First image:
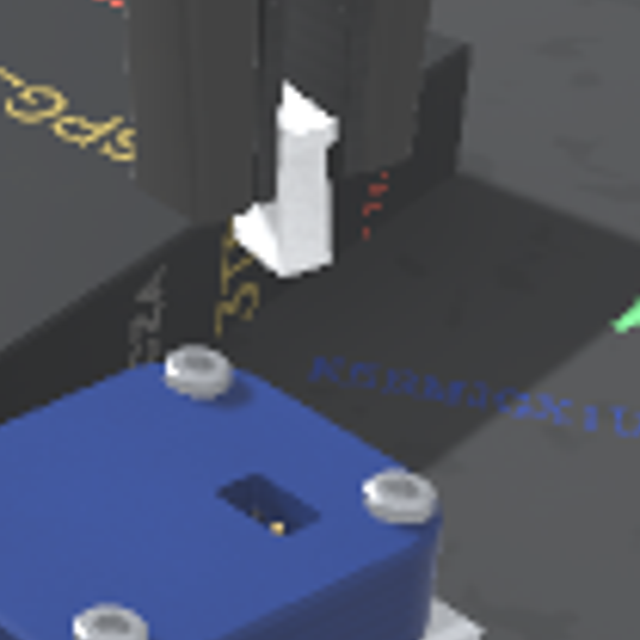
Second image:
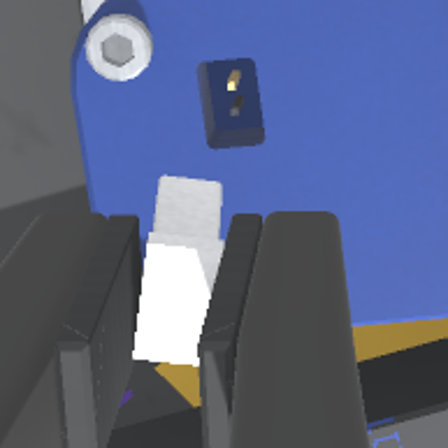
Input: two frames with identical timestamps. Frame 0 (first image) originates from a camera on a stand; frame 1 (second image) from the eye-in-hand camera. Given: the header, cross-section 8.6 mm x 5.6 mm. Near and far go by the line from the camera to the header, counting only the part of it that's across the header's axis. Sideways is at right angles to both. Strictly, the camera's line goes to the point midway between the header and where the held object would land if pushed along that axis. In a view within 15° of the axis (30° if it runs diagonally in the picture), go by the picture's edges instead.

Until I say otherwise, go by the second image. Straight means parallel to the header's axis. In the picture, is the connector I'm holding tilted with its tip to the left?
Yes
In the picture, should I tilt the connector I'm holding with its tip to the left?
No
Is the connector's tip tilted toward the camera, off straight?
Yes.
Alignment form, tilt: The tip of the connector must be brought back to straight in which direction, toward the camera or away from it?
The tip must be brought back 2° away from the camera.
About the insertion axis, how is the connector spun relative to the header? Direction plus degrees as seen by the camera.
CW 15°
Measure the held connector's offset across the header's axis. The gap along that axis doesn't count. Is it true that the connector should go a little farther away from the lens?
No
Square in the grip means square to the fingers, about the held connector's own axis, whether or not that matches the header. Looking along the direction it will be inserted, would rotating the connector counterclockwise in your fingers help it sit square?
Yes
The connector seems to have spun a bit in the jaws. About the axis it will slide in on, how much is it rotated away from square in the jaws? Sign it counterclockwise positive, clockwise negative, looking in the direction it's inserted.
-10°
